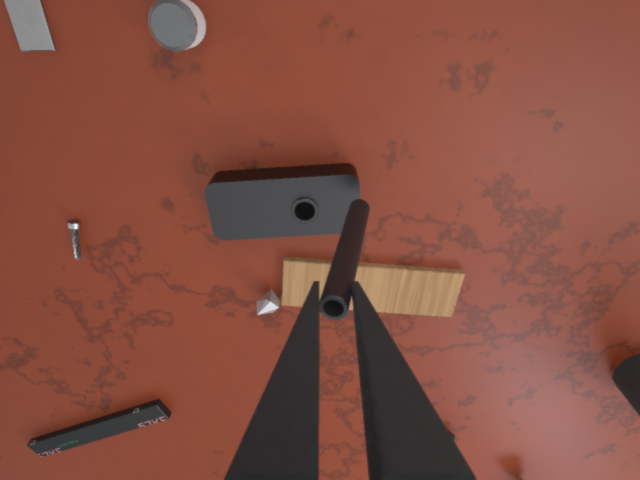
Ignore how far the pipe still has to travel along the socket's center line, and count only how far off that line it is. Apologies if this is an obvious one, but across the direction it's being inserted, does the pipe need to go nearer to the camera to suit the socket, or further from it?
further
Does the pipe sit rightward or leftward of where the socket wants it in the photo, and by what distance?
Rightward, 30.2 mm
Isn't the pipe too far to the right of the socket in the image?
Yes
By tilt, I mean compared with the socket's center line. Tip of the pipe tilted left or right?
Right
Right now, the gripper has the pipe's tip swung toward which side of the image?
Right
